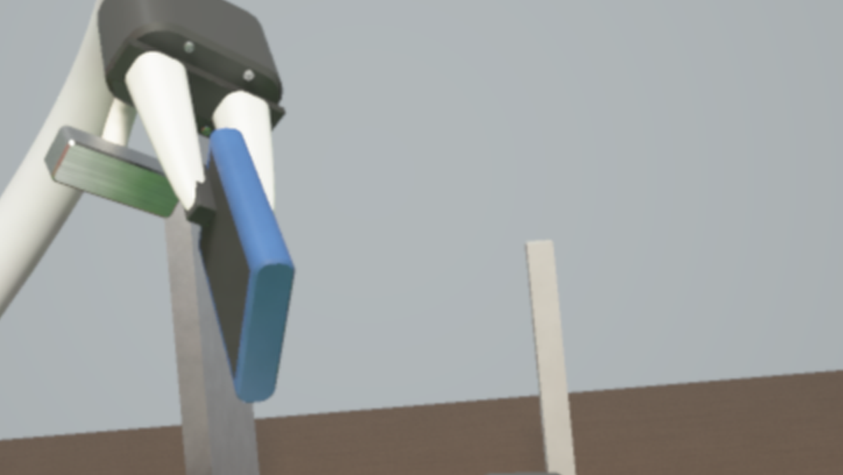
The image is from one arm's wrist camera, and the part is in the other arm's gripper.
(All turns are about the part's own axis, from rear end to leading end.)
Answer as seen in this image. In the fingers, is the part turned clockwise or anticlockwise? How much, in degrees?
25.3° anticlockwise
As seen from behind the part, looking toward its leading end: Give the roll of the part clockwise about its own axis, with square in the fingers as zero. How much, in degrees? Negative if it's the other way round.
25.3
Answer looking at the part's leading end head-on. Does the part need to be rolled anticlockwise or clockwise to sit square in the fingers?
clockwise
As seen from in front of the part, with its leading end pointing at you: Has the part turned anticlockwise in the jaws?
yes
